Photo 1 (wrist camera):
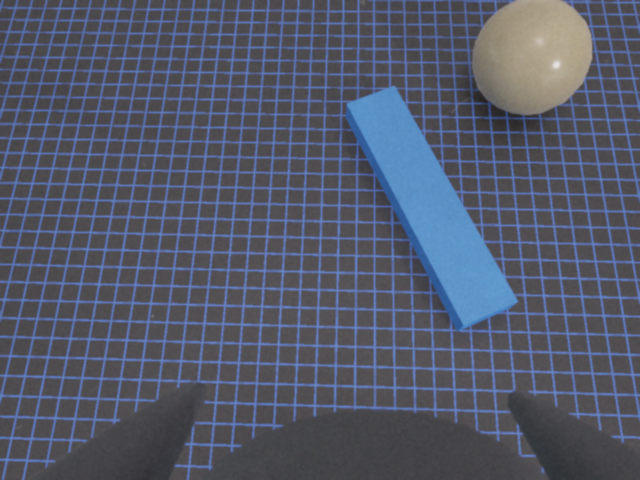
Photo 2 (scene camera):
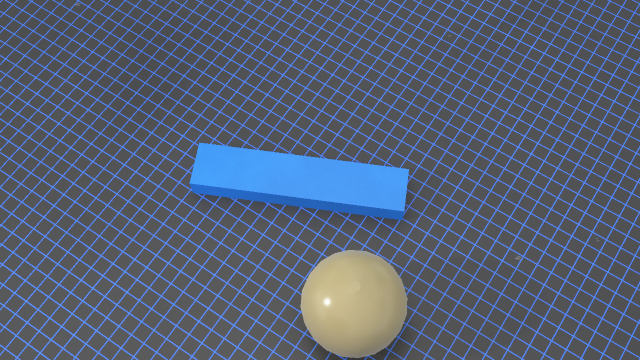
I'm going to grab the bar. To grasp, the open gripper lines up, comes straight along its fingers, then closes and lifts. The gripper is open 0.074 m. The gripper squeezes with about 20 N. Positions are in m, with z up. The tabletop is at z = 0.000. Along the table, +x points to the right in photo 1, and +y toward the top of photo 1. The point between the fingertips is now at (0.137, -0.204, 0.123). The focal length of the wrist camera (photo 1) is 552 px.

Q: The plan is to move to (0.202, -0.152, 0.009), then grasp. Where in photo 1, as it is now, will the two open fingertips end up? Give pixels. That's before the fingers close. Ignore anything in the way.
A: (401, 299) and (559, 302)

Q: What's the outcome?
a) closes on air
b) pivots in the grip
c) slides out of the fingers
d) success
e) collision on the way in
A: d

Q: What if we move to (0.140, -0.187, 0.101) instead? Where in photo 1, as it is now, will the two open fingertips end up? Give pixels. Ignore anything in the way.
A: (236, 339) and (488, 345)

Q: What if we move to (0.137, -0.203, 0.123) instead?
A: (206, 387) and (507, 395)
